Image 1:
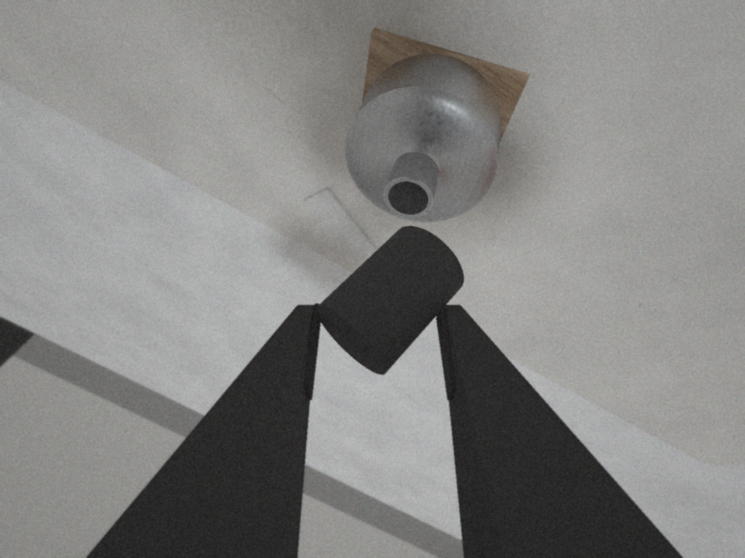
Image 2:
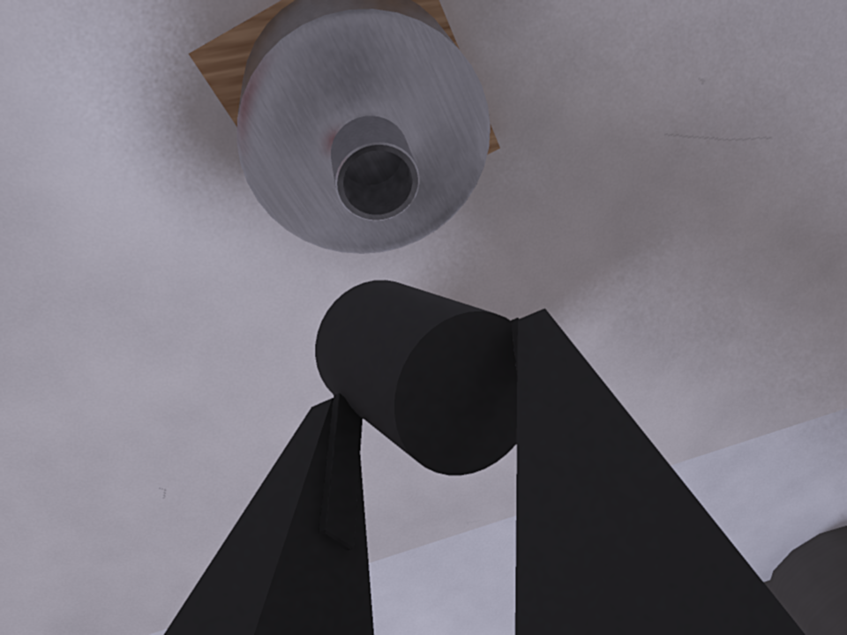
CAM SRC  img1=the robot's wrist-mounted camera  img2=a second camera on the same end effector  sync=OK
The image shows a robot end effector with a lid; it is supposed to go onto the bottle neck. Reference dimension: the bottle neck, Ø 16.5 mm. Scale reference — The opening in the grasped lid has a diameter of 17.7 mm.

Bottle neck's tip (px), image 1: [408, 198]
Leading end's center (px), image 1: [428, 259]
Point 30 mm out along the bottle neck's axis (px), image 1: [388, 263]
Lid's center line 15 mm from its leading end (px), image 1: [391, 298]
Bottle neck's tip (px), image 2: [378, 183]
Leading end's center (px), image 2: [377, 344]
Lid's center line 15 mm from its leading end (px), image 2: [418, 366]
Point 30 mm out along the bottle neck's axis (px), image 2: [399, 262]
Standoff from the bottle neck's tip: 33.7 mm
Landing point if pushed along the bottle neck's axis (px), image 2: [358, 244]
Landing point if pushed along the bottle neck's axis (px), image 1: [445, 182]
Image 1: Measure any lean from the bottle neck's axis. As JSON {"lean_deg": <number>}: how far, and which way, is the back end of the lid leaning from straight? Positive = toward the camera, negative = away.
{"lean_deg": -11}
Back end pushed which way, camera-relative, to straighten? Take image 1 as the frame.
Toward the camera.
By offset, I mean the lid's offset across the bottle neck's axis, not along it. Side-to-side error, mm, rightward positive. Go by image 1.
10.1 mm
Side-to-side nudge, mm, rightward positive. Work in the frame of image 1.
-10.1 mm
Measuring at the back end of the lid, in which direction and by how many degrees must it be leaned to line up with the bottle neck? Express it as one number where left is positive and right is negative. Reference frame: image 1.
-27°
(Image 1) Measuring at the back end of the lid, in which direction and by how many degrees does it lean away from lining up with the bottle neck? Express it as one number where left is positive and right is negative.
+27°
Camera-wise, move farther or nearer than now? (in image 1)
Farther
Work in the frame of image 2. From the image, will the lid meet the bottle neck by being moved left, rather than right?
No
